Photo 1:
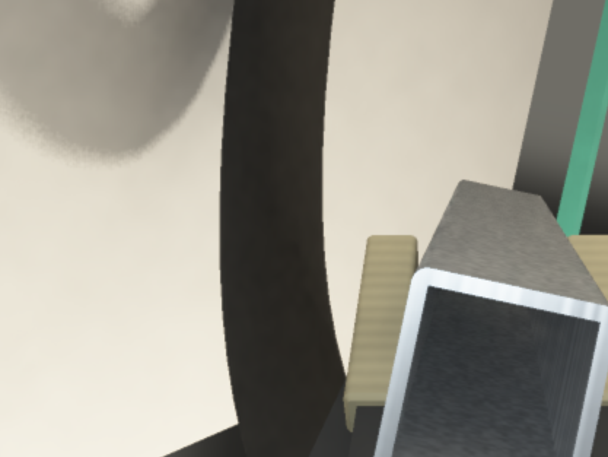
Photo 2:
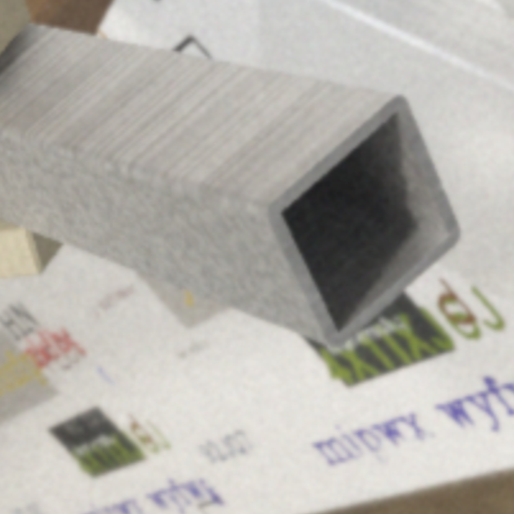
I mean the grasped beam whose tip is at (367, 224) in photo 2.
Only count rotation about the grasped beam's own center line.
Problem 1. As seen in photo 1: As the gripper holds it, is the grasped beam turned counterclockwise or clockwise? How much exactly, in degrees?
12 deg clockwise
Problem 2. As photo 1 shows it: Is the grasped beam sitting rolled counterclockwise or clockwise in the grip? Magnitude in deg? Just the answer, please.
12 deg clockwise
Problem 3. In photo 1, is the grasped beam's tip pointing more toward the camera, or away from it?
away
